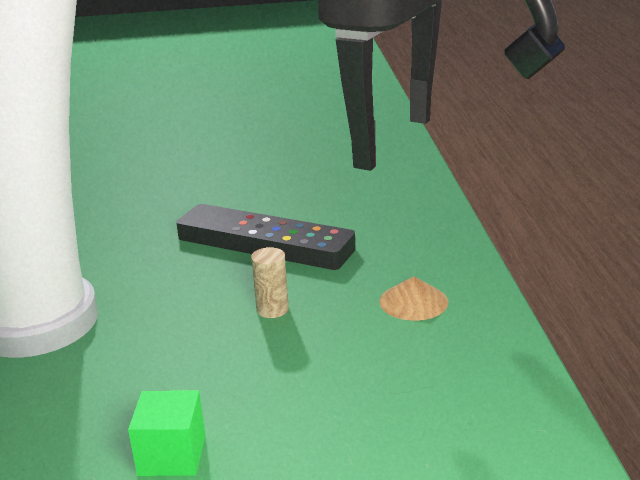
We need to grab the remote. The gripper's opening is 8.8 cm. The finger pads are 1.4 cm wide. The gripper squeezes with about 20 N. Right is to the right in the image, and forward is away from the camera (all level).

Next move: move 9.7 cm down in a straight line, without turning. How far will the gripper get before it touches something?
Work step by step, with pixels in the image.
Path of the gripper's tip: [393, 142] to [394, 258]
Height above the table: 11.1 cm to 1.4 cm
Nothing is in the way.
Answer: All the way
